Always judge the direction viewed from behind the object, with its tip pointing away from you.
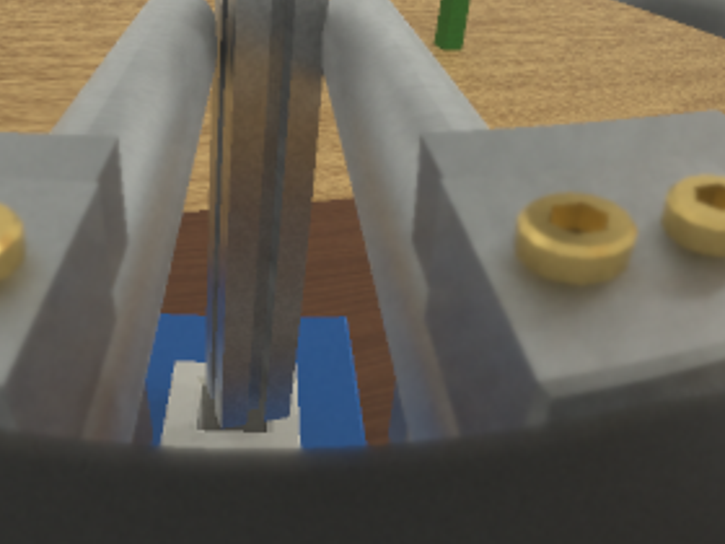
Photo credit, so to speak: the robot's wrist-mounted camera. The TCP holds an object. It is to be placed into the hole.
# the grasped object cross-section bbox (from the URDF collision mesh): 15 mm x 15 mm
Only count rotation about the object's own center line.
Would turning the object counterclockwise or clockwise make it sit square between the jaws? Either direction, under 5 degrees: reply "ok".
Clockwise
